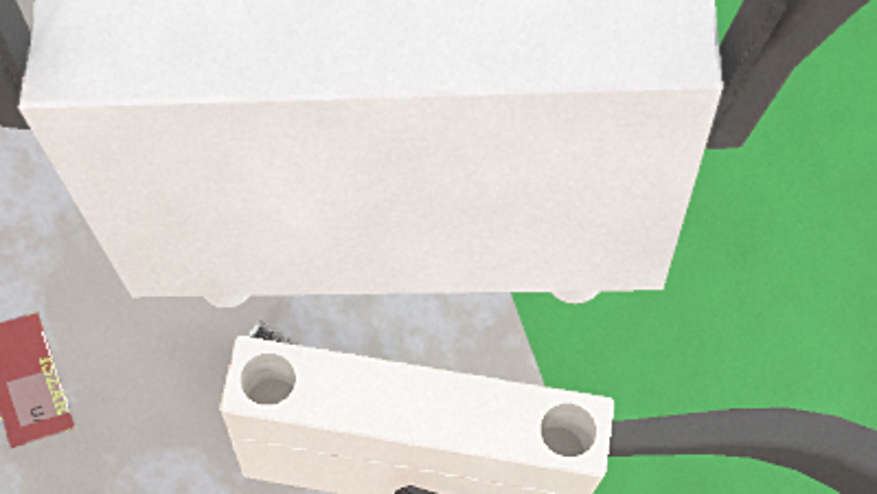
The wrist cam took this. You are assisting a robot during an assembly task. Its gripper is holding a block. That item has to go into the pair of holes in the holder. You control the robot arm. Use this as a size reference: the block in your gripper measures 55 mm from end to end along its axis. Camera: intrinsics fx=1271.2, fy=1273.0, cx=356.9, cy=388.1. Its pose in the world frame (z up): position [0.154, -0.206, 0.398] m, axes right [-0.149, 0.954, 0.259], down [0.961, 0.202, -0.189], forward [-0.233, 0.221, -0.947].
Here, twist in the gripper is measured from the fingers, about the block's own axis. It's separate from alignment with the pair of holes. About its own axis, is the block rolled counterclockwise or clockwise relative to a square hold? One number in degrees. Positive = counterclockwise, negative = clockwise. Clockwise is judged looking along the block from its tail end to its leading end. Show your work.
Across its leading end, its midline runs from [202, 284] to [602, 279]
Square in the fingers, that would run from [202, 285] to [602, 278]
So it's rolled about 0°
So: 0

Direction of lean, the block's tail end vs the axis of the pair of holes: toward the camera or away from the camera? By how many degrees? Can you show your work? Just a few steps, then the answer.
If it were straight, the block would be seen about 24° from end-on
It's seen about 26° from end-on
Its tail end leans 26 - 24 = 2° away from the camera, so its leading end points toward the camera
So: 2 degrees away

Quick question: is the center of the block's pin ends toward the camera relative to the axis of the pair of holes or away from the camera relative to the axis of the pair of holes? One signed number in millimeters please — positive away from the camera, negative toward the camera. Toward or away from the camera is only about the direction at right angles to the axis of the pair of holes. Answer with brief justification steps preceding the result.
Leading end at [399, 282], pair of holes at [417, 404]
Gap along the axis ≈ 28.0 mm
Pushed straight in, it lands at [394, 355]
Its miss has a component of 46.4 px away from the camera
Scale that way ≈ 6.08 px/mm
Offset = 46.4 / 6.08 = 7.6 mm
So: +7.6

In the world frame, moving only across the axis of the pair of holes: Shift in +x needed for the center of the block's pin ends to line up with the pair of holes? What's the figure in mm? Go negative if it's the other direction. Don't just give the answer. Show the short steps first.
Move right ≈ 4.1 mm, along [-0.06, 0.96, 0.28]
Move away from the camera ≈ -7.6 mm, along [-0.99, -0.03, -0.11]
x: 4.1 × -0.06 + -7.6 × -0.99 = 7.3 mm
So: +7.3

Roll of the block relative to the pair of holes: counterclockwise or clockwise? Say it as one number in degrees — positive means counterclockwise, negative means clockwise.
+9

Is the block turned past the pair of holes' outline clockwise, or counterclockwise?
counterclockwise

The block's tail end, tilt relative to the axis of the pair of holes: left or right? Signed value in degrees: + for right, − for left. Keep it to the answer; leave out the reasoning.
-5

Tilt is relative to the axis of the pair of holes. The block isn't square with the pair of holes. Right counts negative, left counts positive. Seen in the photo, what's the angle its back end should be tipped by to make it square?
-5°

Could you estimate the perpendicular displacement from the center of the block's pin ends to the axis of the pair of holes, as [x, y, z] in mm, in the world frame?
[7.3, 4.1, 2.0]

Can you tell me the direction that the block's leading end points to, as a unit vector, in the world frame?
[0.12, 0.37, -0.92]
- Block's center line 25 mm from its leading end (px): [385, 187]
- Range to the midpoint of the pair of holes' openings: 19.6 cm
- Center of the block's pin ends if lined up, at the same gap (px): [424, 336]
